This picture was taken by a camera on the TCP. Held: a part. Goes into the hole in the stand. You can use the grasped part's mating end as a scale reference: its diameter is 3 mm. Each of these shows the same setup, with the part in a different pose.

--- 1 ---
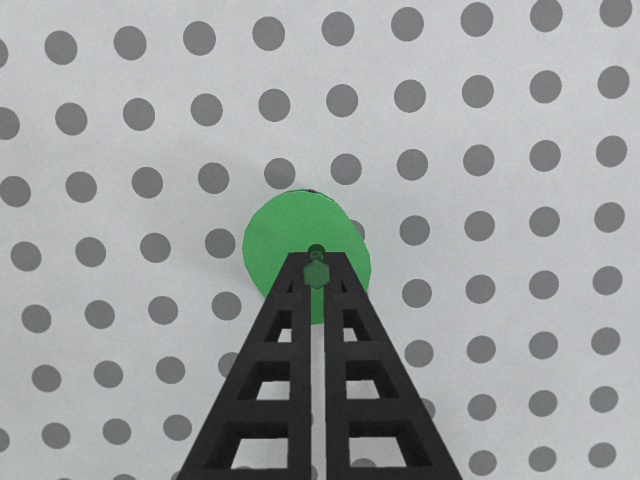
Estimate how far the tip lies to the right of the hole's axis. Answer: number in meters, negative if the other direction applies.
0.000
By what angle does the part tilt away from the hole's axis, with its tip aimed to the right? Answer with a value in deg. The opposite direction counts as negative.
0
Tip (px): [316, 257]
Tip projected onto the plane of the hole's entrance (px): [316, 252]
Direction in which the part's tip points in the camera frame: [-0.01, -0.16, 0.99]
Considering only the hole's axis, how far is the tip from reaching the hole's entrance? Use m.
Unclear when looking along the axis: roughly 0.003 to 0.015 m. A look from the side would help.

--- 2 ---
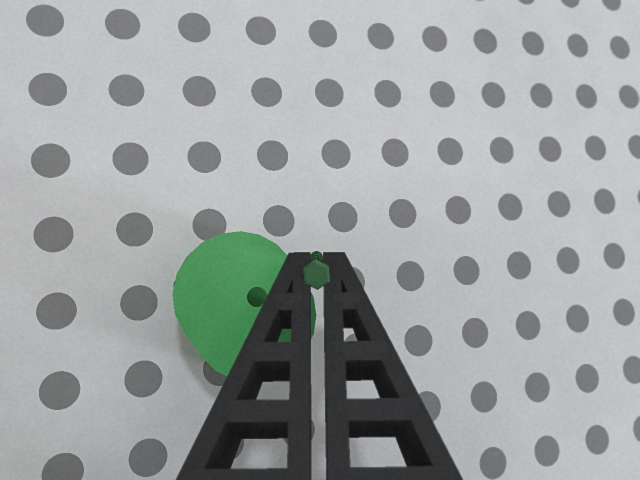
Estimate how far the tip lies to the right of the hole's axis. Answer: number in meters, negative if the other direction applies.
0.013
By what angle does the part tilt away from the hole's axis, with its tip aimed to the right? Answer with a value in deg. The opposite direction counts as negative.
13
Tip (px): [316, 257]
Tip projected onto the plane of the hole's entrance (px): [315, 257]
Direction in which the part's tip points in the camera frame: [-0.01, -0.16, 0.99]
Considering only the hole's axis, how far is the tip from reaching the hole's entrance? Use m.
Unclear when looking along the axis: roughly 0.000 to 0.010 m. A look from the side would help.

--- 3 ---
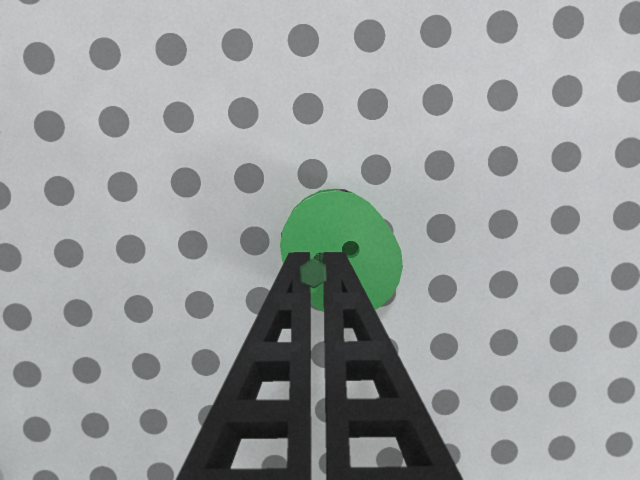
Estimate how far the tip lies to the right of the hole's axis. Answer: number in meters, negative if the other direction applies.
-0.007
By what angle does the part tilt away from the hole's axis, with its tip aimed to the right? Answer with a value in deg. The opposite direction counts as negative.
5
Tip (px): [320, 258]
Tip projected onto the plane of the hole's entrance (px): [320, 250]
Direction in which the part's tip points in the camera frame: [0.08, -0.12, 0.99]
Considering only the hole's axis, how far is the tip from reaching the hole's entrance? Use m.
Unclear when looking along the axis: roughly 0.008 to 0.021 m. A look from the side would help.

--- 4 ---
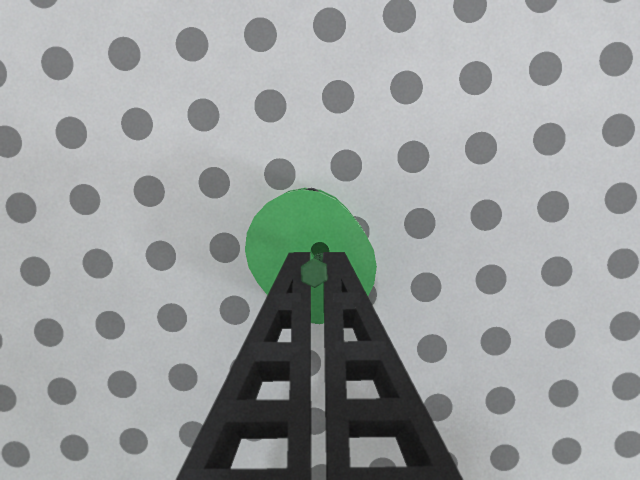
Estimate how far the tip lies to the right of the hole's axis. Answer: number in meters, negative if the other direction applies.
0.000
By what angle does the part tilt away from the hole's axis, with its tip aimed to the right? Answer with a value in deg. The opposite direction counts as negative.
3
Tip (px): [320, 259]
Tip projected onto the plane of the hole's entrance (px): [320, 255]
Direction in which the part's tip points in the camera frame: [0.07, -0.11, 0.99]
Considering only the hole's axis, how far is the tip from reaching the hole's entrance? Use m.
Unclear when looking along the axis: roughly 0.002 to 0.014 m. A look from the side would help.

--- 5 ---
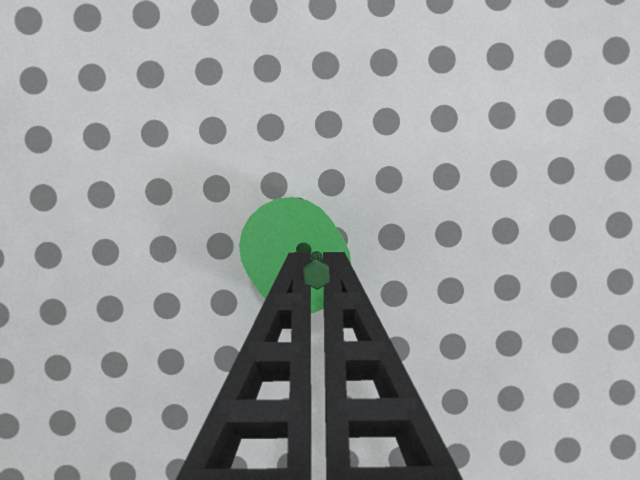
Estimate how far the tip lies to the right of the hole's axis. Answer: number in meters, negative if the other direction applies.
0.003
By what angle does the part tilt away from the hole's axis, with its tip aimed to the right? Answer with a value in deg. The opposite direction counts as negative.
0
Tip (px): [316, 257]
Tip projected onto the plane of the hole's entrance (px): [316, 249]
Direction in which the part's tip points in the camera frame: [-0.01, -0.16, 0.99]
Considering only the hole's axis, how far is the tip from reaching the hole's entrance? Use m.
Unclear when looking along the axis: roughly 0.019 to 0.033 m. A look from the side would help.

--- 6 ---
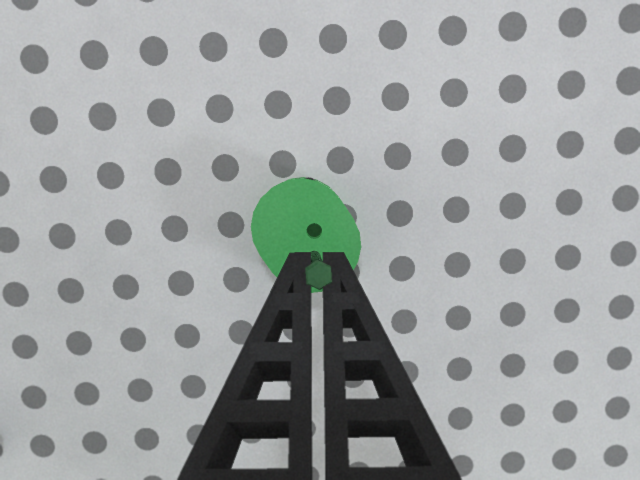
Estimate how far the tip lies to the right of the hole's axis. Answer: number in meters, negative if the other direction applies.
0.000
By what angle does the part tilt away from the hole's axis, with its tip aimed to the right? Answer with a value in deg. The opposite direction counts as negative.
-3
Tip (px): [314, 256]
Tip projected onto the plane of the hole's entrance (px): [314, 239]
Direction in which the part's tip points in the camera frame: [-0.06, -0.16, 0.98]
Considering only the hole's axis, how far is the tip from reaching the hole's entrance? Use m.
Unclear when looking along the axis: roughly 0.022 to 0.036 m. A look from the side would help.

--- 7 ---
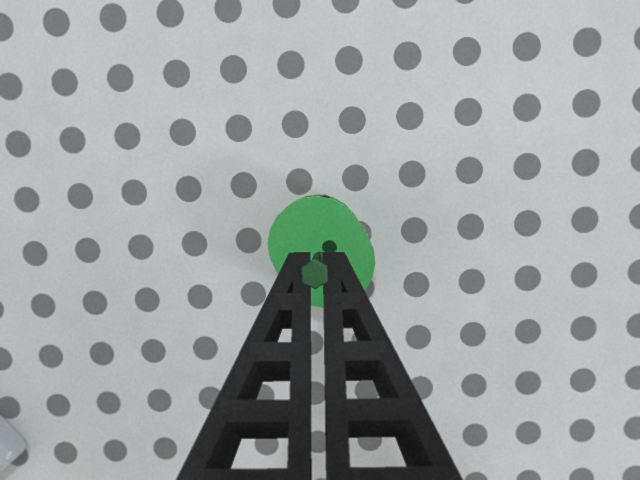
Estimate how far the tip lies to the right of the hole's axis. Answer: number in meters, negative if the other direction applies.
-0.002
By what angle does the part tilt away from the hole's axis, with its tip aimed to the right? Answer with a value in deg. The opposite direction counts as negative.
1
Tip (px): [319, 257]
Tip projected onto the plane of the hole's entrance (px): [322, 240]
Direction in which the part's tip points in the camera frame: [0.05, -0.14, 0.99]
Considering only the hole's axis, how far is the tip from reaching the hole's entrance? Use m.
Unclear when looking along the axis: roughly 0.024 to 0.038 m. A look from the side would help.

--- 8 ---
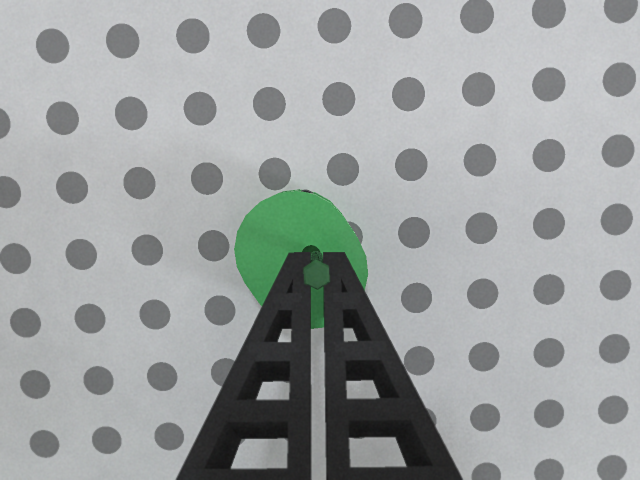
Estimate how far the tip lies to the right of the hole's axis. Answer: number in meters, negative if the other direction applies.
0.001
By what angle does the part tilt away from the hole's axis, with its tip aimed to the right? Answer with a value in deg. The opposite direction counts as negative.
-1
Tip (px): [316, 257]
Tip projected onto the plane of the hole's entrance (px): [316, 256]
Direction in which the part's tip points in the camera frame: [-0.01, -0.16, 0.99]
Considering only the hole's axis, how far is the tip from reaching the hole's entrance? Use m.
Unclear when looking along the axis: roughly 0.000 to 0.011 m. A look from the side would help.
